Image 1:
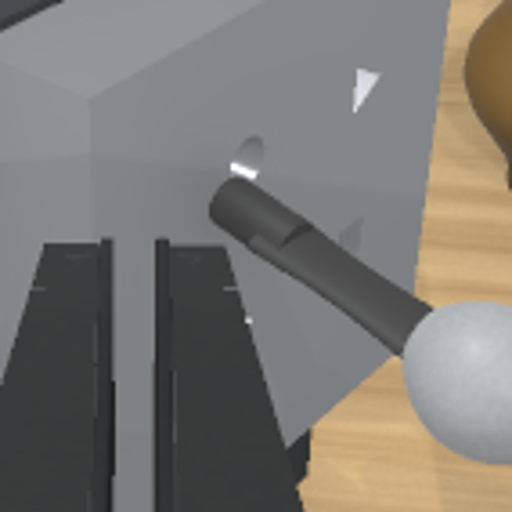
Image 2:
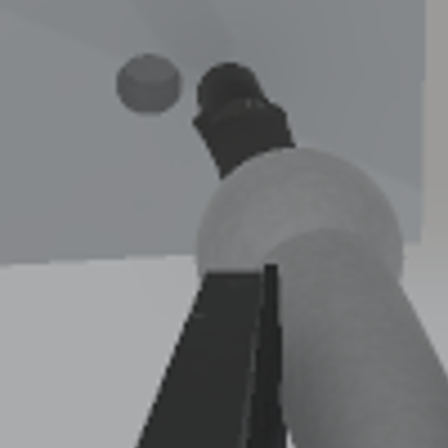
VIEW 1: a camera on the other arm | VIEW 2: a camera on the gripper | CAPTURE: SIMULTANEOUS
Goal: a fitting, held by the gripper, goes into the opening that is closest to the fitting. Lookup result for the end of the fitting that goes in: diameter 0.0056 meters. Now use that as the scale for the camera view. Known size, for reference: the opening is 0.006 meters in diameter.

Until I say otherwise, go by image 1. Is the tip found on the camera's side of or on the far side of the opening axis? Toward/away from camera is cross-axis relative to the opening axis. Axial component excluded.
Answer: camera's side
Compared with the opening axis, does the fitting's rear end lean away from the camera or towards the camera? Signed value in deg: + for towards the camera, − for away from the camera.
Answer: +3
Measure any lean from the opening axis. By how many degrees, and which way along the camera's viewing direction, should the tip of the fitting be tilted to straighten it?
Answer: 3° toward the camera
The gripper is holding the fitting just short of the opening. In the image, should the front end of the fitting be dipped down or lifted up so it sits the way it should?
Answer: down
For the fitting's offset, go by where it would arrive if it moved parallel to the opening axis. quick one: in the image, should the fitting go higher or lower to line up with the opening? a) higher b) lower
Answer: a
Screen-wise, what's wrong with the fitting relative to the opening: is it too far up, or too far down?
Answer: It's too far down on the screen.
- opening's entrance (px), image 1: (247, 162)
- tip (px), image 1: (227, 199)
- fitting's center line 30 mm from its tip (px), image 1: (454, 357)
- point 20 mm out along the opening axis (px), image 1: (408, 230)
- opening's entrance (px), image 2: (149, 84)
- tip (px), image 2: (227, 92)
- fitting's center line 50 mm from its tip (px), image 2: (348, 361)
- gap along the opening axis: 2.7 mm
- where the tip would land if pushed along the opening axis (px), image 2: (227, 79)
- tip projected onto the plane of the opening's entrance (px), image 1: (206, 190)
